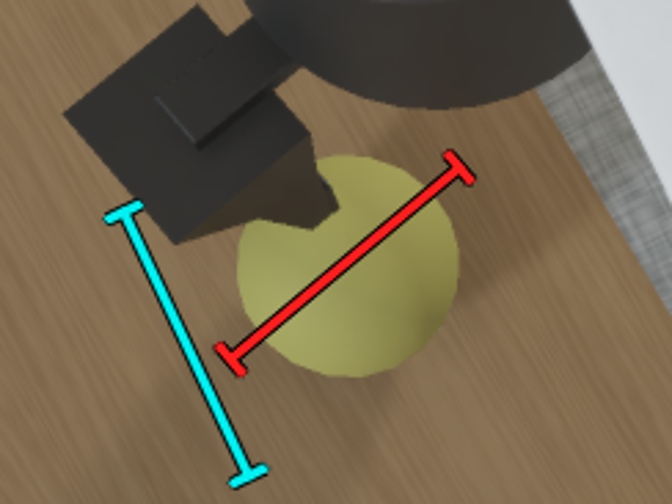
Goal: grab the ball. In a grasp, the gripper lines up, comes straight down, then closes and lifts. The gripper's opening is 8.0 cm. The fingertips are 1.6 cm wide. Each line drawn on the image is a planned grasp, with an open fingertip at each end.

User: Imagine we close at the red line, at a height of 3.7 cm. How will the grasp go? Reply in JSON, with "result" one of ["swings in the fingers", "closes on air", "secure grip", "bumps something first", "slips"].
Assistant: {"result": "secure grip"}
